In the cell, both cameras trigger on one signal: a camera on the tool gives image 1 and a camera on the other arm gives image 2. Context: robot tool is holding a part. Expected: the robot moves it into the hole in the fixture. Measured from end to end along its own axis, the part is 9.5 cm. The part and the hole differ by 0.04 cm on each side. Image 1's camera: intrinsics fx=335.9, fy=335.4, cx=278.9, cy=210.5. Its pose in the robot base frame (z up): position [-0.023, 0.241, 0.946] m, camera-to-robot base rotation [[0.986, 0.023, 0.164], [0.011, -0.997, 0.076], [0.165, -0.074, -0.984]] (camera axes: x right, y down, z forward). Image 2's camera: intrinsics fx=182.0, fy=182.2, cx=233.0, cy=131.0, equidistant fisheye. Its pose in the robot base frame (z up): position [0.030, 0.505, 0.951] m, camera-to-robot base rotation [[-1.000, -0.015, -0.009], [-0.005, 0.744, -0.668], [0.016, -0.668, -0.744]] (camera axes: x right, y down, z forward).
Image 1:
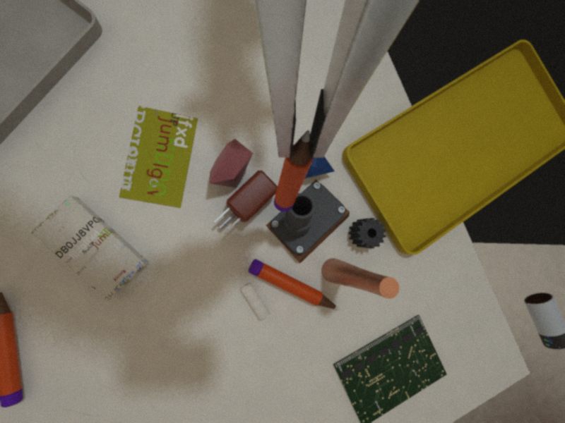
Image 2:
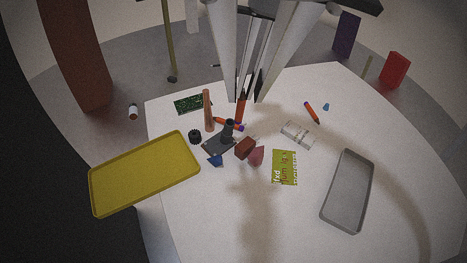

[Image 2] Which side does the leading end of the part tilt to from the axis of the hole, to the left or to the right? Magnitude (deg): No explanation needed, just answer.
5 degrees right
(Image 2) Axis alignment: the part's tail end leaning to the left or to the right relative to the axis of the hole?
Left
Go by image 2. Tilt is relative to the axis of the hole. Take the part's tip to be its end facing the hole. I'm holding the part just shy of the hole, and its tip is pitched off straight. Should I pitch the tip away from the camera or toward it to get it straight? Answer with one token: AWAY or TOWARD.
TOWARD
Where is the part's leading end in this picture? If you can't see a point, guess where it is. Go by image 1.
(283, 202)
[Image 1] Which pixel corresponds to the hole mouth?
(301, 205)
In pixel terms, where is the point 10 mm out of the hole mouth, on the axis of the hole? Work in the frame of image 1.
(302, 201)
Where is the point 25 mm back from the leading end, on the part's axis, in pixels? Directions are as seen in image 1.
(287, 189)
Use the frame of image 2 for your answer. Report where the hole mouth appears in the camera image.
(230, 122)
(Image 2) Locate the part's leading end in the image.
(237, 121)
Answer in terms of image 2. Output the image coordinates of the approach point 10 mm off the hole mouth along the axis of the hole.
(231, 119)
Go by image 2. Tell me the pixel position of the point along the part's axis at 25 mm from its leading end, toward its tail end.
(239, 114)
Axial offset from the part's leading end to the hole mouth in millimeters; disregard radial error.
Unclear at this size: probably 0 to 17 mm. A closer look would settle it.
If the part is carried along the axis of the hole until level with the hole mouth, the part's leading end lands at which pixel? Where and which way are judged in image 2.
(237, 123)
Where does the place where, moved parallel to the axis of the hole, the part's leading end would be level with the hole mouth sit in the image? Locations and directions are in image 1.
(283, 205)
